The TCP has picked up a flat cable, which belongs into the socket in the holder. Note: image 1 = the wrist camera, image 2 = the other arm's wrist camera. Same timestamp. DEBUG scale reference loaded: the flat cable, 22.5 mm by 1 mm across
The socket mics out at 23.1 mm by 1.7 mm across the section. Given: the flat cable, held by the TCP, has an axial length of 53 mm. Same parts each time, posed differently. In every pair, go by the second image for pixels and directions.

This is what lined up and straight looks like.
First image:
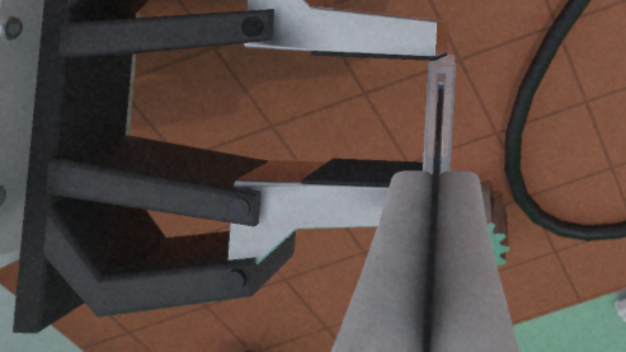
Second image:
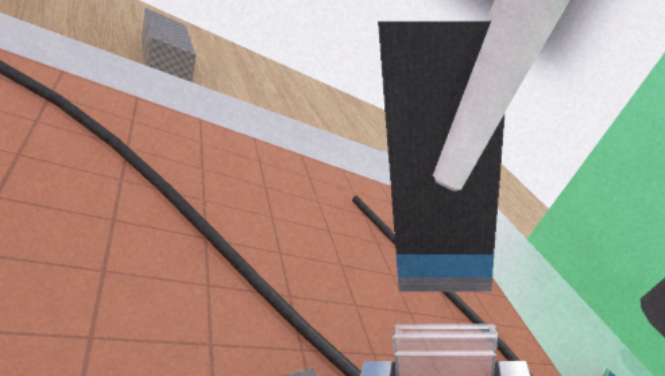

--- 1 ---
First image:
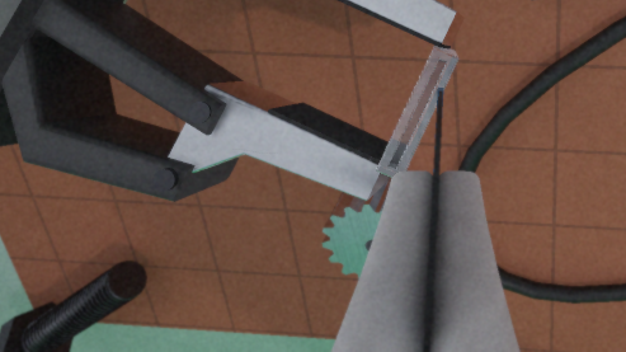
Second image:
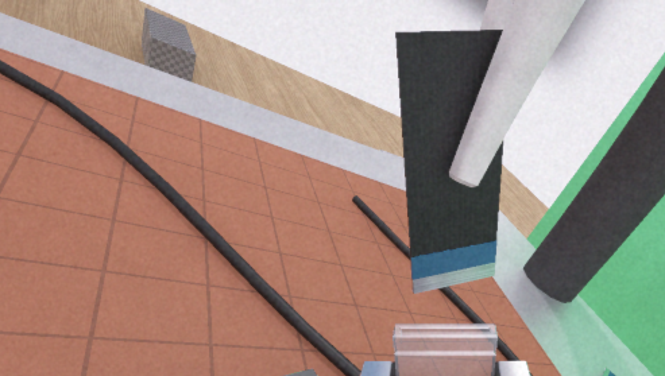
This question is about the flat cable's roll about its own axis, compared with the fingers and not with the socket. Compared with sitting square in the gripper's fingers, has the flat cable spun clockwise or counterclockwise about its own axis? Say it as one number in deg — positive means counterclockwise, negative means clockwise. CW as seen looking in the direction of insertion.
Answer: 0.0

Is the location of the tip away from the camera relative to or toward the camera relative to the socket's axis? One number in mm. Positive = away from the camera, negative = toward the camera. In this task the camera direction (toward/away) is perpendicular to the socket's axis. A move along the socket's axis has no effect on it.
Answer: 5.6

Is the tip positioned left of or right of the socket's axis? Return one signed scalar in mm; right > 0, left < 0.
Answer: 2.4

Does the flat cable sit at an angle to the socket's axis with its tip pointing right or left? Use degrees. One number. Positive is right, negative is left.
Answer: 0.6

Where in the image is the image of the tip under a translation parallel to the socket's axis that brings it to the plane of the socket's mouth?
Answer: [454, 317]

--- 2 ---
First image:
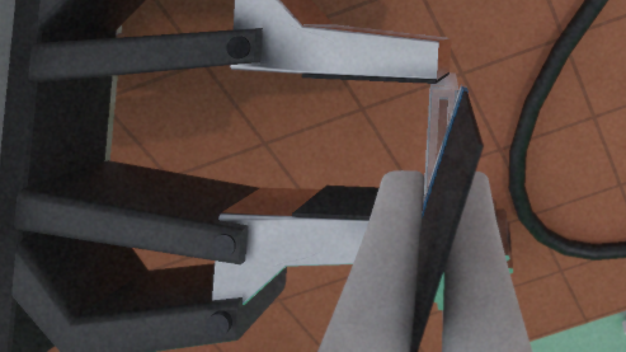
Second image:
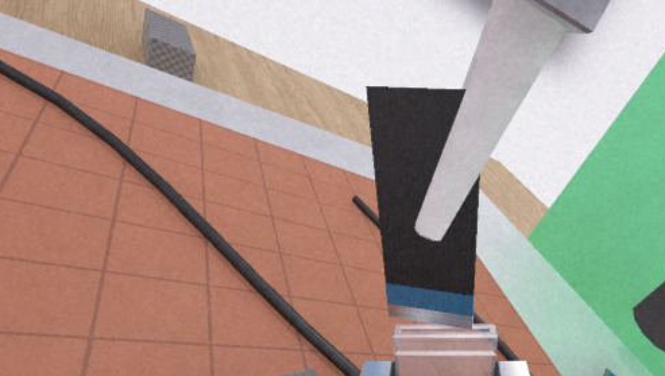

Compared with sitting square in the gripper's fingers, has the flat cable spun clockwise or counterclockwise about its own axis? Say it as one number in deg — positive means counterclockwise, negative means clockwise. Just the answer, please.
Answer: -15.3

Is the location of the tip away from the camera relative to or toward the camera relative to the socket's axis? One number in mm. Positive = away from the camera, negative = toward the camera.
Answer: 0.7

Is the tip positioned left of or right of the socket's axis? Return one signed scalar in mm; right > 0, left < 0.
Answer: -4.0

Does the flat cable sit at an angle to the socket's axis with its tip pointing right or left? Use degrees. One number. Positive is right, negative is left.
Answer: 0.0

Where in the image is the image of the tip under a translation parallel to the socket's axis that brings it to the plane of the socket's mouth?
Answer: [429, 328]

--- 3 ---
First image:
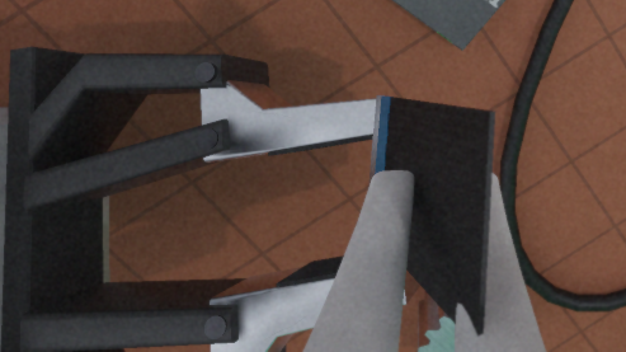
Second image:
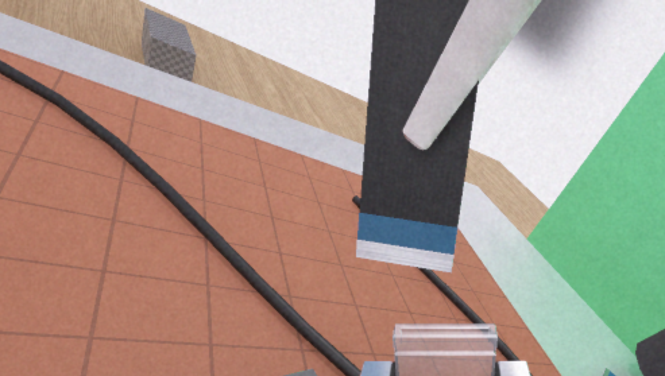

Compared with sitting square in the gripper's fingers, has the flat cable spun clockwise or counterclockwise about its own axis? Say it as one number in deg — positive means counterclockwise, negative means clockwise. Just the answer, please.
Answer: -0.8

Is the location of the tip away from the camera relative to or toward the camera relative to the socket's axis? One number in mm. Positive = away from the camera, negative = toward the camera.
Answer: -0.7

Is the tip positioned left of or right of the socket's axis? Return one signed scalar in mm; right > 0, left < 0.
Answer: -9.7

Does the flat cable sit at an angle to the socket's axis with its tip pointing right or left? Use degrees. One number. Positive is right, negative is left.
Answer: -8.9

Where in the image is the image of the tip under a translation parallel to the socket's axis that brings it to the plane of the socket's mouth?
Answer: [407, 332]

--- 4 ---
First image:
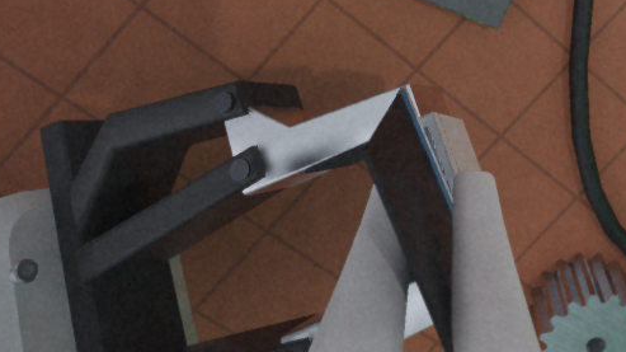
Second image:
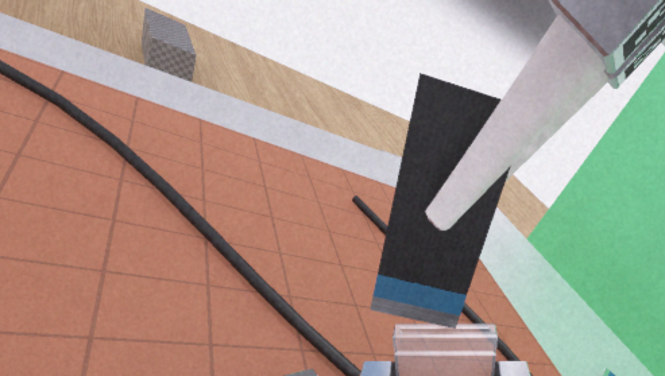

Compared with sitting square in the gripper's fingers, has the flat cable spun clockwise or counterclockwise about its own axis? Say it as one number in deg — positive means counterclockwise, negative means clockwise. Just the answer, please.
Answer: 25.5

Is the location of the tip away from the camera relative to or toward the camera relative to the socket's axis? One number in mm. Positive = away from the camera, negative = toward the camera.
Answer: 0.8

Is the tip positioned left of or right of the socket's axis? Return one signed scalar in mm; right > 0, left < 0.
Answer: -8.1

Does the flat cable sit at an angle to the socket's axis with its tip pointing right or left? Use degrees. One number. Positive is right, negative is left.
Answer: -15.8

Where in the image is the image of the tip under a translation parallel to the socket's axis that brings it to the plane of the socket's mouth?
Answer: [414, 328]

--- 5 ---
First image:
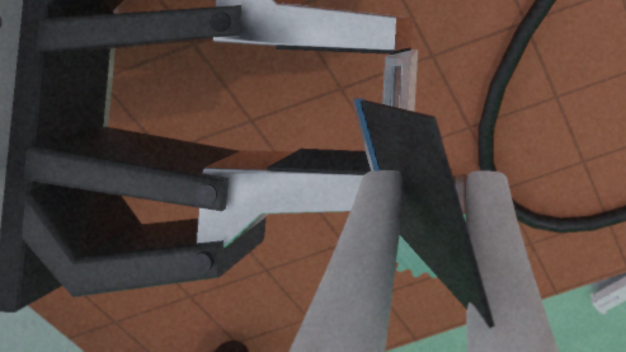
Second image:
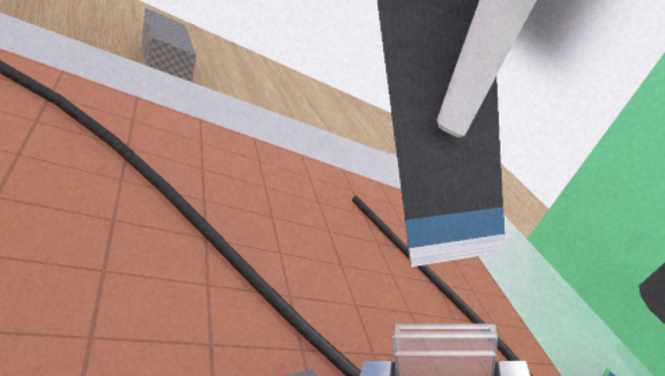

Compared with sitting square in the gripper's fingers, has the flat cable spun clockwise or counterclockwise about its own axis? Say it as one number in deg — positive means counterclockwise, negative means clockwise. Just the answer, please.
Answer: 19.6

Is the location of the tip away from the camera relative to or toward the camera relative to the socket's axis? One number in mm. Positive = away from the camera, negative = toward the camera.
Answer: -2.1

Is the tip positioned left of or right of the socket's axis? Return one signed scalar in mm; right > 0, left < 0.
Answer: 3.3

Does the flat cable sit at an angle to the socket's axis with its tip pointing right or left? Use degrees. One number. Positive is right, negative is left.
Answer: 5.9

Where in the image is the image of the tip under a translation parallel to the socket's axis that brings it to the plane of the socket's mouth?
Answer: [457, 334]
